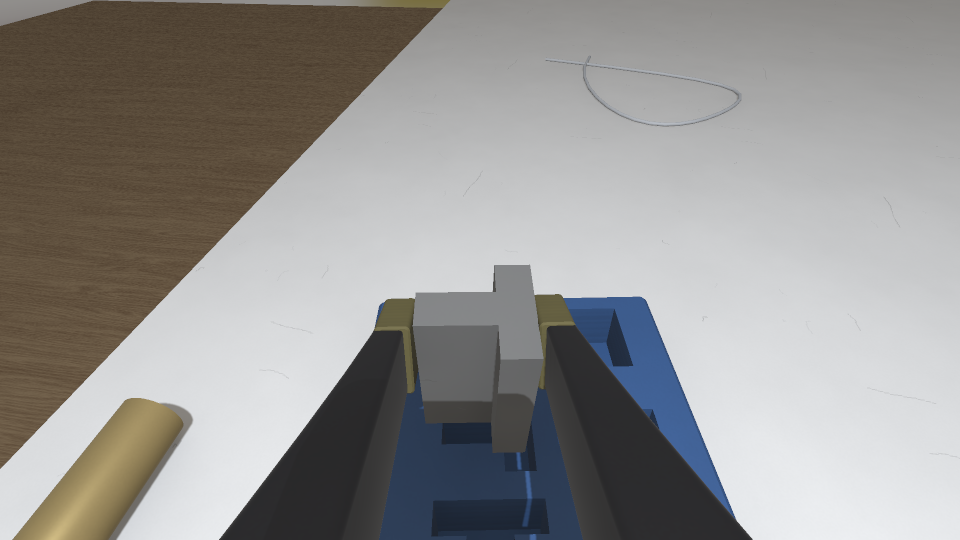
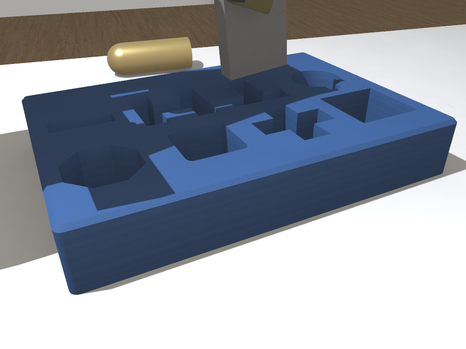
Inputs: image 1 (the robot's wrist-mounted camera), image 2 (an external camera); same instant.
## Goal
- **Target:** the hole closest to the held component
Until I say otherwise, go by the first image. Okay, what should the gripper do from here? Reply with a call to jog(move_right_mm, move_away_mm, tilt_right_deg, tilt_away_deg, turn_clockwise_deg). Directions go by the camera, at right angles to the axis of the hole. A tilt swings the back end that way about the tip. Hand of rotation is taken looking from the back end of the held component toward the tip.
jog(4.4, 0.3, -2, 6, 1)
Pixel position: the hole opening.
x=487, y=428
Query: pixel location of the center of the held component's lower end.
x=473, y=406
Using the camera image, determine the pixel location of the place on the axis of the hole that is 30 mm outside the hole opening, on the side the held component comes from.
x=486, y=374
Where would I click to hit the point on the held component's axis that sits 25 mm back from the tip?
x=474, y=364
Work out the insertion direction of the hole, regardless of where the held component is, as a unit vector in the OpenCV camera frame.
[0.01, 0.77, 0.64]
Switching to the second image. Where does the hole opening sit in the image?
x=248, y=90
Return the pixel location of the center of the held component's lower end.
x=244, y=62
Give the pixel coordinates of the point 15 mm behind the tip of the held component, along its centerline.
x=242, y=32
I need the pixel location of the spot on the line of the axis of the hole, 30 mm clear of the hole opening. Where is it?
x=249, y=30
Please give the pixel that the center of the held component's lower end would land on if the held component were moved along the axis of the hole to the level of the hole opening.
x=243, y=88
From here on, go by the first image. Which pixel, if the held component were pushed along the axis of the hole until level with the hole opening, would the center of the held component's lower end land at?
x=474, y=429
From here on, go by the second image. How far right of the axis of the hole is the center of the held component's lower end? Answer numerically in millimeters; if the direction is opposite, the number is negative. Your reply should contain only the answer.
-2.3
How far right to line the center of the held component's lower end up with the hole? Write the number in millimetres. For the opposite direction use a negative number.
2.3
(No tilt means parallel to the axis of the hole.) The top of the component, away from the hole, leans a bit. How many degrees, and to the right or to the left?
4° to the left
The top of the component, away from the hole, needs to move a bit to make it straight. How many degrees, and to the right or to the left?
4° to the right
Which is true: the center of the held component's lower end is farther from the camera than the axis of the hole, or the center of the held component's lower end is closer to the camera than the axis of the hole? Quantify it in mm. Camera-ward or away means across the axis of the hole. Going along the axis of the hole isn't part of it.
3.7 mm farther
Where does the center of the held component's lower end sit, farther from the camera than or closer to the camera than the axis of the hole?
Farther
